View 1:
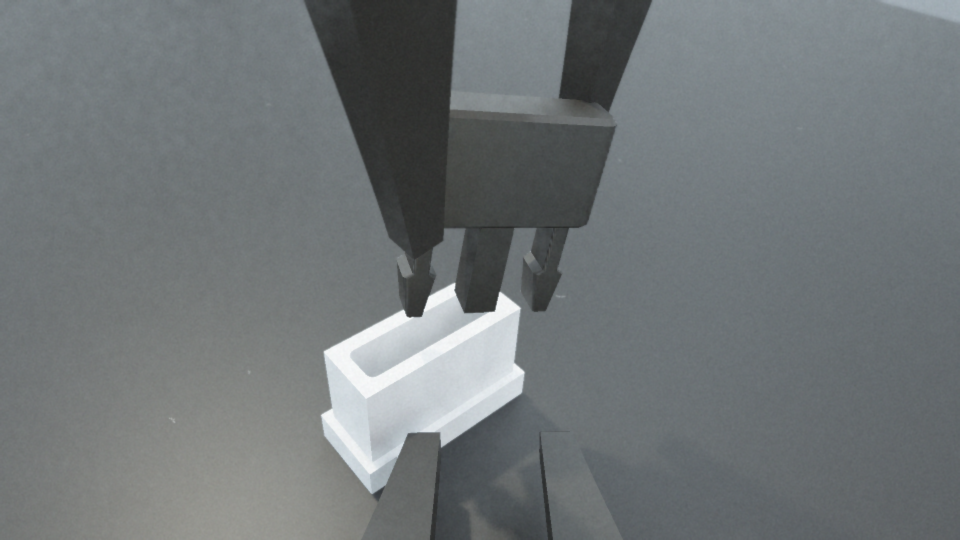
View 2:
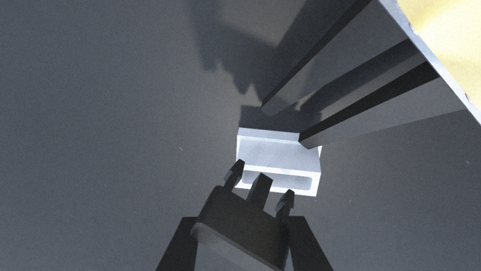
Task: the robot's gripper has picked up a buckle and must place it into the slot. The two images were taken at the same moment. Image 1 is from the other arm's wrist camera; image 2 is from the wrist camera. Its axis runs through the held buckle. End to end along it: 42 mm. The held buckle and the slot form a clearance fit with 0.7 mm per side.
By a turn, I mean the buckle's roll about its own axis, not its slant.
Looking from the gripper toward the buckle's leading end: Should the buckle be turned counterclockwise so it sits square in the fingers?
Yes
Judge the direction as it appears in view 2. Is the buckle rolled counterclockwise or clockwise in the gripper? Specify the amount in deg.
Clockwise, 27°
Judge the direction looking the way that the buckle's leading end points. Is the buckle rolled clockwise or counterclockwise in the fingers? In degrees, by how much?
Clockwise, 27°
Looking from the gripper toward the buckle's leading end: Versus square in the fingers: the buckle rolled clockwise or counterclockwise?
Clockwise
